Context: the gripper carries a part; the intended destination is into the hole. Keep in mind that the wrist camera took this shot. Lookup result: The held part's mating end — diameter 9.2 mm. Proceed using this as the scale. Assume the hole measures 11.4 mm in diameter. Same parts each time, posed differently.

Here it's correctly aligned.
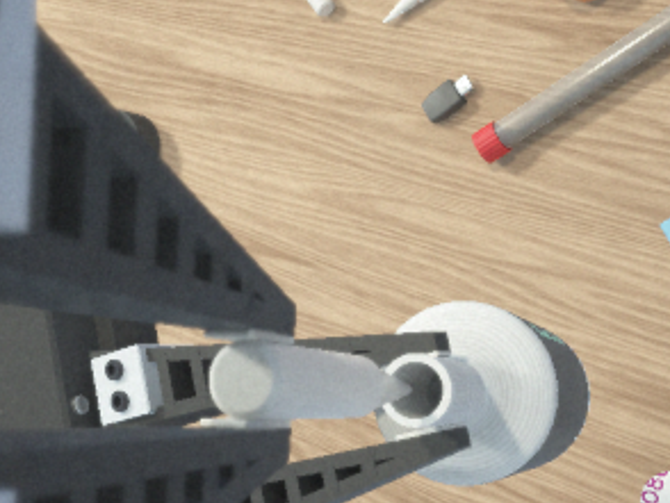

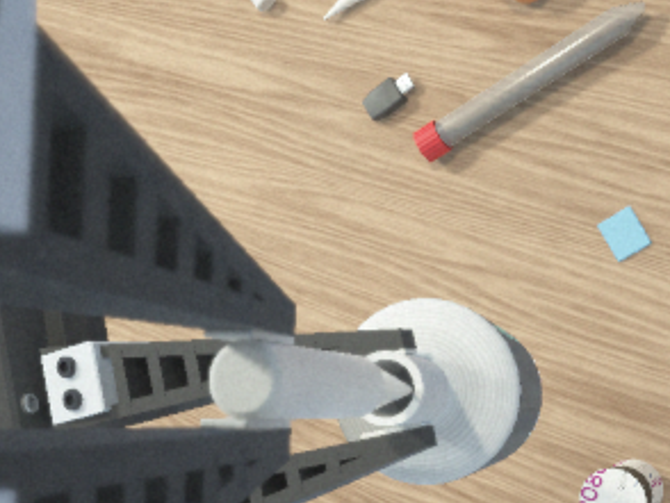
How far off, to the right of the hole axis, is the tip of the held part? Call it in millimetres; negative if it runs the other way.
4.3

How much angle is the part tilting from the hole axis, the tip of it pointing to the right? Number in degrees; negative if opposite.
4

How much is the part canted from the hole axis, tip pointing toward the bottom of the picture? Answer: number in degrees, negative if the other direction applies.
0

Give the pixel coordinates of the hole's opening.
(385, 388)

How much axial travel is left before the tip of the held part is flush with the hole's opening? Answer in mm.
Hard to tell when looking along the axis: about 0 to 10 mm. A side view would settle it.
